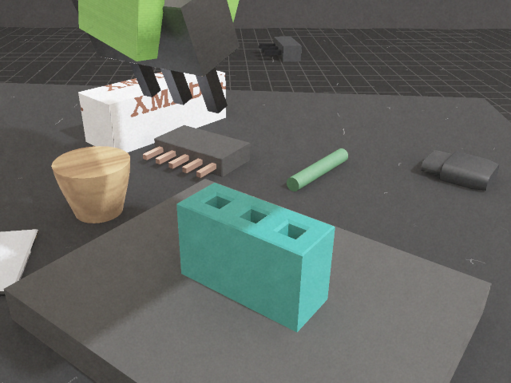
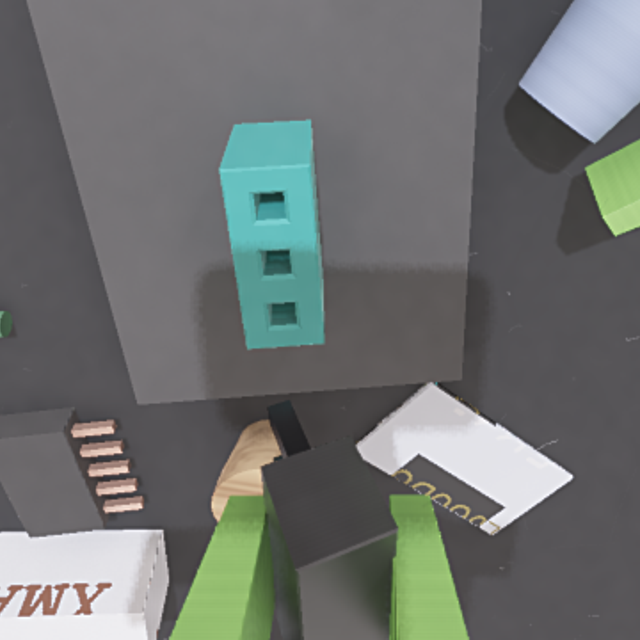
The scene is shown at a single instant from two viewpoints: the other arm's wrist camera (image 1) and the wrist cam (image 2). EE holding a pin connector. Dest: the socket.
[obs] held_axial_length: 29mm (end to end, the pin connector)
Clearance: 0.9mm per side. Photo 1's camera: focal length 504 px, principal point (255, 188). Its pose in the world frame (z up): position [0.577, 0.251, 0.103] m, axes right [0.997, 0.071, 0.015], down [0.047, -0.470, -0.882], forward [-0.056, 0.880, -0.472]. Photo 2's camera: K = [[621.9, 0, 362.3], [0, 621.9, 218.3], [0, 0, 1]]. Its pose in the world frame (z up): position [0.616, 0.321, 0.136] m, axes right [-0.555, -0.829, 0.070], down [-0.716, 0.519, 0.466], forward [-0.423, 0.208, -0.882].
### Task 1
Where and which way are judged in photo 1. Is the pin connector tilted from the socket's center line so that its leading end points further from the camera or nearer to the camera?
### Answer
further
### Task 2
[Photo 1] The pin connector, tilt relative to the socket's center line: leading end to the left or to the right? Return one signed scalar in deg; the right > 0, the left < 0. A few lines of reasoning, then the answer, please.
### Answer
Leading end at (183, 100)
10 mm back along its center line: (170, 66)
If it were straight, that would be at (181, 61)
The difference has a component of 10.3 px to the left
At about 4.06 px/mm, that's 10.3 / 4.06 = 2.5 mm
Its back end leans asin(2.5 / 10) = 14° that way, so its leading end points to the right
Final answer: 14
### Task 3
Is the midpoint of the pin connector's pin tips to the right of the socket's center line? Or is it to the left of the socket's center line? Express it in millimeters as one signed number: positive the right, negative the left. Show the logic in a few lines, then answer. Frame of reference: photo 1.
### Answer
Leading end at (183, 100), socket at (253, 213)
Gap along the axis ≈ 26.3 mm
Pushed straight in, it lands at (188, 189)
Its miss has a component of 64.3 px to the left
Scale that way ≈ 3.67 px/mm
Offset = 64.3 / 3.67 = 17.5 mm
Final answer: -17.5
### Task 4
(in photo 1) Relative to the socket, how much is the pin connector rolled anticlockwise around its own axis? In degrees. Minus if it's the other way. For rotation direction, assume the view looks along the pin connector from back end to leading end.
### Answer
-2
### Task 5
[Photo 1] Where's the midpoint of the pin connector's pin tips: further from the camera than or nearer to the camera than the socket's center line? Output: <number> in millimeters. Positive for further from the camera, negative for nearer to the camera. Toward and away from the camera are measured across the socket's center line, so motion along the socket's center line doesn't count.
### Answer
14.4
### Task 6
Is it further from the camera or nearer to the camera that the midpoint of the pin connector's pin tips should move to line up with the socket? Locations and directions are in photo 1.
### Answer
nearer
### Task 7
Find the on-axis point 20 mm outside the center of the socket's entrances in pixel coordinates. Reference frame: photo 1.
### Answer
(254, 143)
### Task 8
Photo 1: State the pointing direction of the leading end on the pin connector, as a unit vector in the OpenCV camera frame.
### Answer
[0.22, 0.72, 0.65]
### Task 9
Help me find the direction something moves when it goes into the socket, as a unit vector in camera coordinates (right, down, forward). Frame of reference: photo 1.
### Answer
[-0.02, 0.88, 0.47]
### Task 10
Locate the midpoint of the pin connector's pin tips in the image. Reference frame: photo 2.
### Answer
(283, 461)
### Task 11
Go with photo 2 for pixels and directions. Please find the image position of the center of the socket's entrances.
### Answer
(276, 264)
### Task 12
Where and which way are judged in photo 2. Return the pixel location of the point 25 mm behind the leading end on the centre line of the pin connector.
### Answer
(337, 603)
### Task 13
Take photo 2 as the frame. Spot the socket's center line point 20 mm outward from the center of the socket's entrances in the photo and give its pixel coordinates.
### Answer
(269, 331)
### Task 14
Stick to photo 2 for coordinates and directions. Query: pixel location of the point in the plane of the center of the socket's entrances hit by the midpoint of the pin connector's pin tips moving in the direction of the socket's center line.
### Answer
(288, 357)
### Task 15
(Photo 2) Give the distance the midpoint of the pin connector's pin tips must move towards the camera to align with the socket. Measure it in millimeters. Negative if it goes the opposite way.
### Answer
22.3
